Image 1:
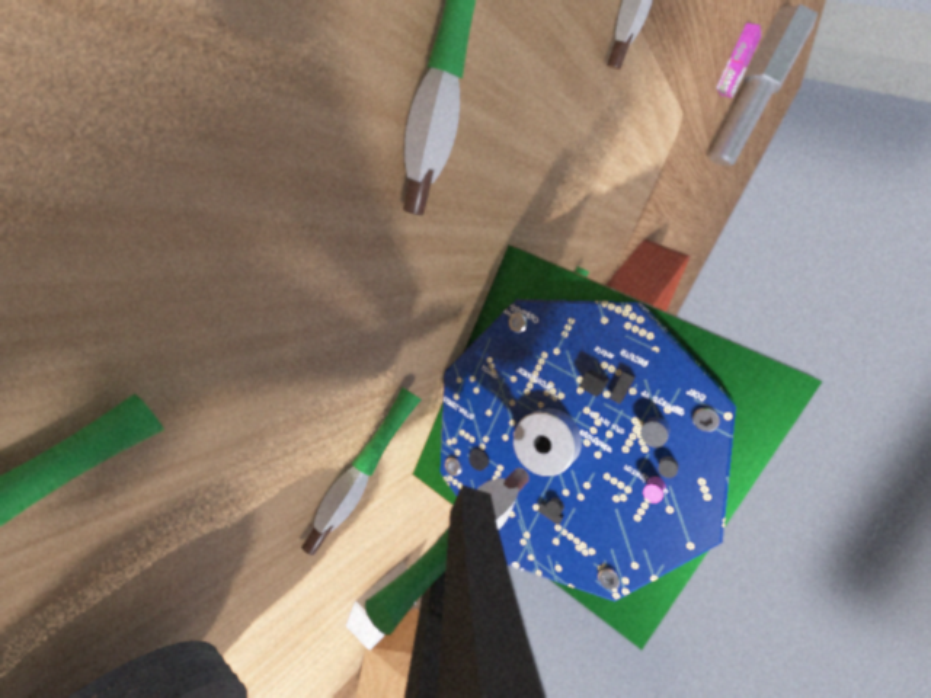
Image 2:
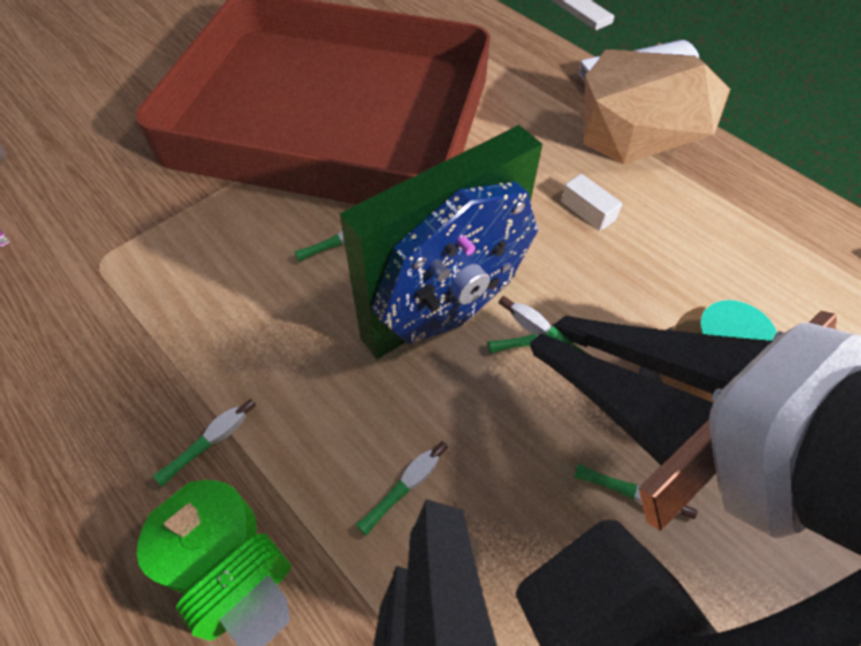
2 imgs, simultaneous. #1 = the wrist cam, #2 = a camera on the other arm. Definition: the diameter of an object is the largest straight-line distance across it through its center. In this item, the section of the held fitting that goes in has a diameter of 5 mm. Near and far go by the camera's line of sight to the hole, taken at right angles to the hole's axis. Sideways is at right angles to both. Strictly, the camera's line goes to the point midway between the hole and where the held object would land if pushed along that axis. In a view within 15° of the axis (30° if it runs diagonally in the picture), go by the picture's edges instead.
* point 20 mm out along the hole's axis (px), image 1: (517, 462)
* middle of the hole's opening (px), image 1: (542, 444)
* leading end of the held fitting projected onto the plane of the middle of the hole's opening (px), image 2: (485, 282)
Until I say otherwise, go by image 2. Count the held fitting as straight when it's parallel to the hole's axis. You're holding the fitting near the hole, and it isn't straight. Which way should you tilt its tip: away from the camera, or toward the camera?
away
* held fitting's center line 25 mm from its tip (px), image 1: (473, 523)
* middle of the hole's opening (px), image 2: (474, 289)
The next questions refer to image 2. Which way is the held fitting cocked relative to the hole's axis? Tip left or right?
left
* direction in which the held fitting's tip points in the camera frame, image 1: [0.56, -0.24, 0.79]
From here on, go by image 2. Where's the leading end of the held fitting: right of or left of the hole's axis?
right
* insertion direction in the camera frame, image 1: [0.49, -0.06, 0.87]
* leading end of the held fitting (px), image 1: (521, 475)
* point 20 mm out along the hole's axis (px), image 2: (500, 317)
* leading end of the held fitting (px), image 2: (501, 299)
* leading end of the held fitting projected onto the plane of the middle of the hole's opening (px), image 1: (536, 463)
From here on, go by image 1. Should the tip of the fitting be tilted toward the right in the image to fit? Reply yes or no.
no
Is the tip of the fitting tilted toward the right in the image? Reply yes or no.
yes
